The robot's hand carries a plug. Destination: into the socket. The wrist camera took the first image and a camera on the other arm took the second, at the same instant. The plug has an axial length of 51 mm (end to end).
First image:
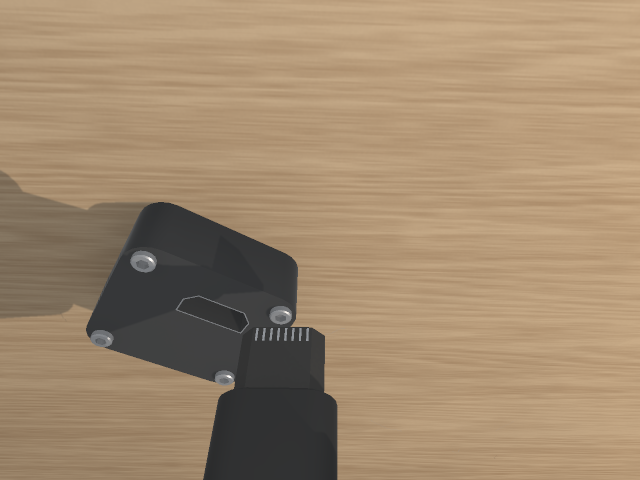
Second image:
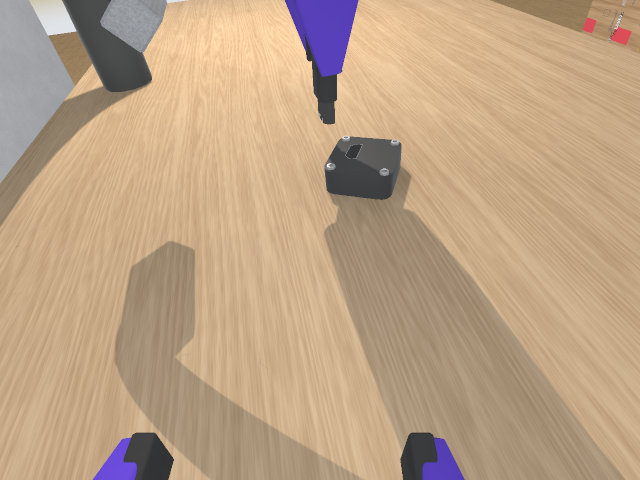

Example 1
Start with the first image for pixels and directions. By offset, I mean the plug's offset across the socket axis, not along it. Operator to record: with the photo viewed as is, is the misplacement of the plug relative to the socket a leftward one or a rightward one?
Rightward
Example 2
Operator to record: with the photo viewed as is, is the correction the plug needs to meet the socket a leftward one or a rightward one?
Leftward
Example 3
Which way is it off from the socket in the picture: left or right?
Right
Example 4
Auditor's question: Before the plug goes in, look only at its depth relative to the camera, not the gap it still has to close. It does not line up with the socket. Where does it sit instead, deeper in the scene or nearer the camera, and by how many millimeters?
Nearer the camera, 17.8 mm
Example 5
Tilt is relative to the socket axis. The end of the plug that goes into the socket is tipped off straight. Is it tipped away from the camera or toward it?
toward
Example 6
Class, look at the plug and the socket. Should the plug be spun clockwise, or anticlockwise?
clockwise
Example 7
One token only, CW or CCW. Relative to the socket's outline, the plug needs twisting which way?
CW
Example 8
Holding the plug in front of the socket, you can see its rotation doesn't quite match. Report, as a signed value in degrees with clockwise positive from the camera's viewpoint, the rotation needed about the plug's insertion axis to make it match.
+33.4 degrees
